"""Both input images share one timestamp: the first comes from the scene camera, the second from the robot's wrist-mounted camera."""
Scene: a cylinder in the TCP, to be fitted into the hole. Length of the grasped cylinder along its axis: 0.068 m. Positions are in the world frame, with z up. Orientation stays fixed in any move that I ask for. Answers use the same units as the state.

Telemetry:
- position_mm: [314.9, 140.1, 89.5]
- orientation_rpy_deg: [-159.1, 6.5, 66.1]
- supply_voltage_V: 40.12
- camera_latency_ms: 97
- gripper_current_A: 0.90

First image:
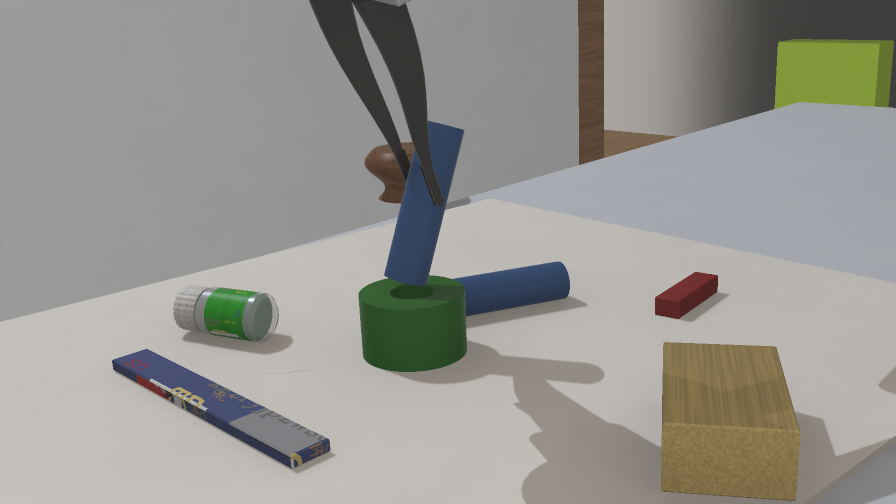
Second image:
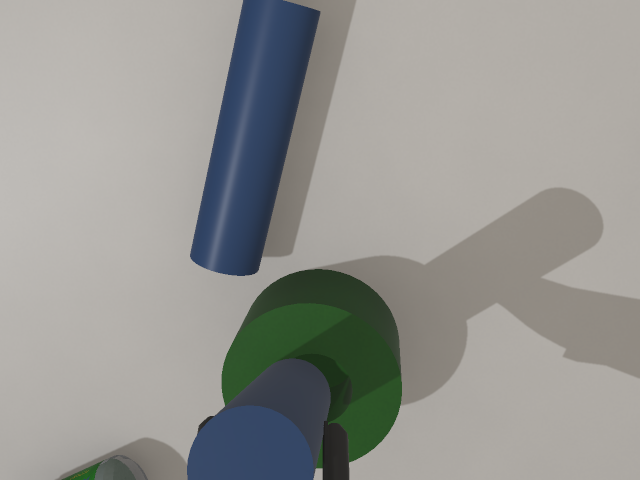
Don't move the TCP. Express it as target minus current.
[0.0, 0.0, 0.0]
